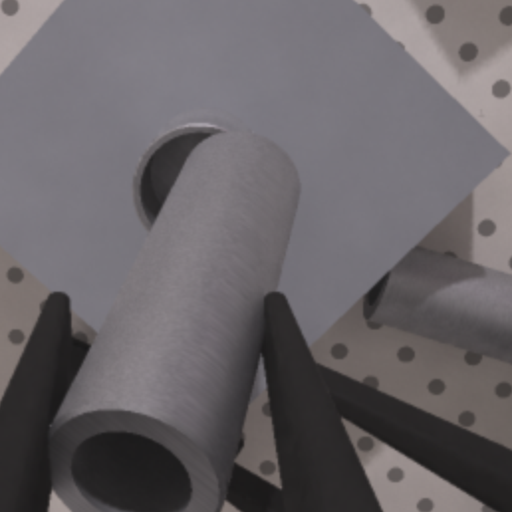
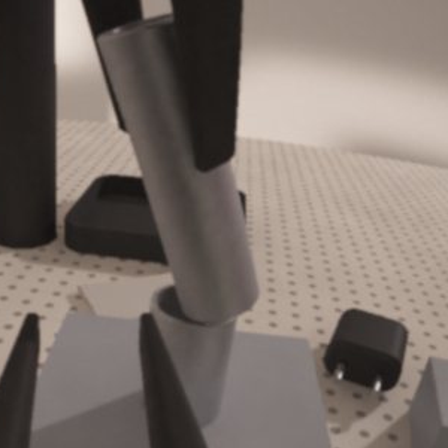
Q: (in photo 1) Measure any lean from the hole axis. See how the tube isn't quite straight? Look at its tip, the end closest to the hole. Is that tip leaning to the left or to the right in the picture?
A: Right
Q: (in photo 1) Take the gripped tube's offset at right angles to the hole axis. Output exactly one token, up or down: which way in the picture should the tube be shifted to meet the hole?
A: down
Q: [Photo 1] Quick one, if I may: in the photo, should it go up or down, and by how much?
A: Down, 2 mm
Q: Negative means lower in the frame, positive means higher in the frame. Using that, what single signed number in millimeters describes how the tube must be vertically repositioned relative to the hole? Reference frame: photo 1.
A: -2 mm
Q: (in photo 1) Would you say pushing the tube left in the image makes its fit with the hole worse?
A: No
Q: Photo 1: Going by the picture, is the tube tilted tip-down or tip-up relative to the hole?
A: tip-up
